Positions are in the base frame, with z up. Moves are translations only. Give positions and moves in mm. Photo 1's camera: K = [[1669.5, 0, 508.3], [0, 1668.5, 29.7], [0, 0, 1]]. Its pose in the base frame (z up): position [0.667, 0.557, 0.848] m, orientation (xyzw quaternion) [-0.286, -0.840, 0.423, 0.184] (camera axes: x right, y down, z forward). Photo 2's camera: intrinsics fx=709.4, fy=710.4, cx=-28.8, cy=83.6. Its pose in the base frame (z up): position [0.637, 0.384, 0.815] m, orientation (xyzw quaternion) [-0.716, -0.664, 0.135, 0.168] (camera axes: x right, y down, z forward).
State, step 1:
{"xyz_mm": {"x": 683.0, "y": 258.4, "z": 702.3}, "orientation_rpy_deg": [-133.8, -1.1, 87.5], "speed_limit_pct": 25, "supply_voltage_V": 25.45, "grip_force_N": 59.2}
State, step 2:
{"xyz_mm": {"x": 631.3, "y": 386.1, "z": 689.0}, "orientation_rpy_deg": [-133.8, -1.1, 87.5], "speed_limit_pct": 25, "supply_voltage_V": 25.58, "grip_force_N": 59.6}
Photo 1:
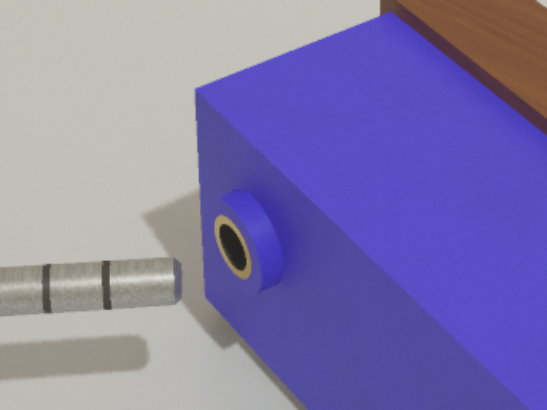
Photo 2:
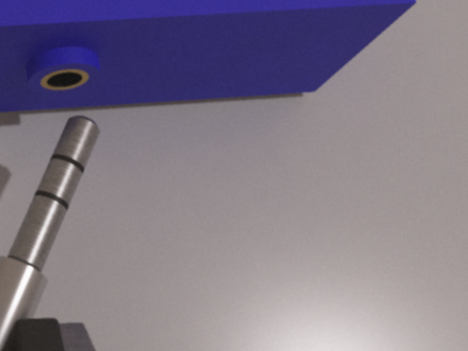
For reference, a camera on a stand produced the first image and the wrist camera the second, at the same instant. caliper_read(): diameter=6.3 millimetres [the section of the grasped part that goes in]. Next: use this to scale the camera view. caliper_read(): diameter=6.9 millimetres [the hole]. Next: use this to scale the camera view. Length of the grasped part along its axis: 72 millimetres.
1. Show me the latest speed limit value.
25%

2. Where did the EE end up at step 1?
{"x": 683.0, "y": 258.4, "z": 702.3}

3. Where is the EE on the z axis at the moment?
689.0

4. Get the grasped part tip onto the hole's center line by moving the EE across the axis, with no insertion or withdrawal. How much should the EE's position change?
{"x": 0.0, "y": -2.5, "z": -1.0}
